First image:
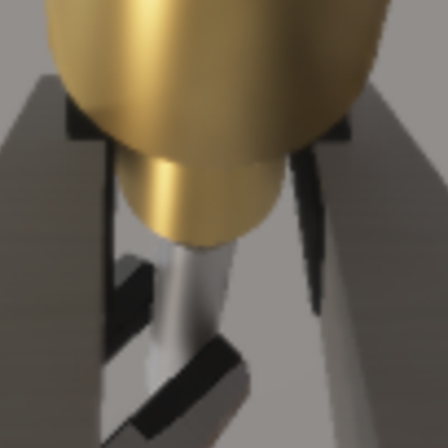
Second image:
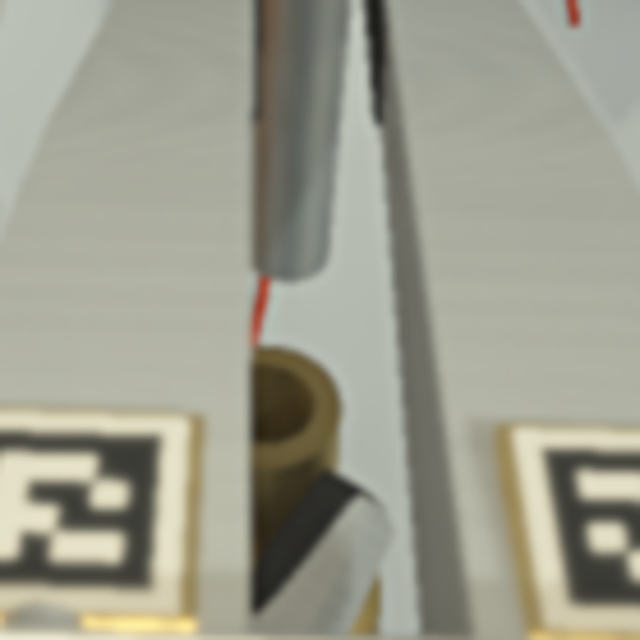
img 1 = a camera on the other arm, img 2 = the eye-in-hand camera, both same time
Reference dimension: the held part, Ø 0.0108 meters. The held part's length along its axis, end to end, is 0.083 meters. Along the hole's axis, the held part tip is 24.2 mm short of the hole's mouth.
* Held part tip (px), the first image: (200, 213)
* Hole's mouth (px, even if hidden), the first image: (200, 166)
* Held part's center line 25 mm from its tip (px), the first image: (192, 274)
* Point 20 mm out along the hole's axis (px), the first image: (195, 229)
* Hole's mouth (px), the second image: (265, 403)
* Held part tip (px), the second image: (286, 251)
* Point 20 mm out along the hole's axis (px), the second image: (266, 294)
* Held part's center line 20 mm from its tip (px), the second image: (295, 128)
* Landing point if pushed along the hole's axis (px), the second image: (283, 383)
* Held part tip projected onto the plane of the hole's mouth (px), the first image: (206, 136)
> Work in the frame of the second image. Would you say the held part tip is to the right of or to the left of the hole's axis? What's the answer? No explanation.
Right
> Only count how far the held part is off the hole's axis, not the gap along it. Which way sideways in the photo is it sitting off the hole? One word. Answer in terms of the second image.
right
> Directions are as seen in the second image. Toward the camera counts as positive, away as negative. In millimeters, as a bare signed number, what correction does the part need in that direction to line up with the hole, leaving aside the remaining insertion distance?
3
